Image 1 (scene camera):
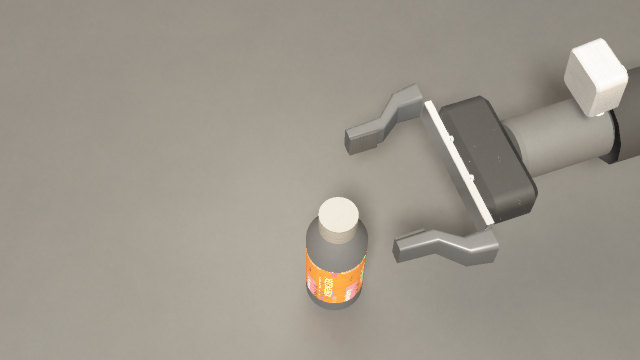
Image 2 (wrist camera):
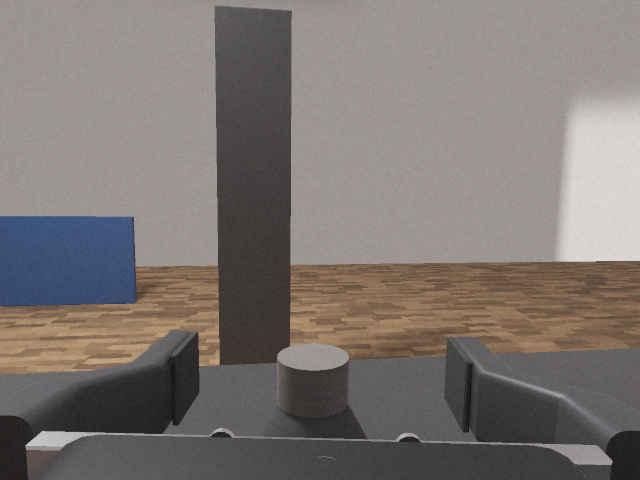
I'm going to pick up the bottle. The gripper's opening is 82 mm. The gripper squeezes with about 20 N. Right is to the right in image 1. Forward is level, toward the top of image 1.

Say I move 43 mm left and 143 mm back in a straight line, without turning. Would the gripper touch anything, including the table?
Yes
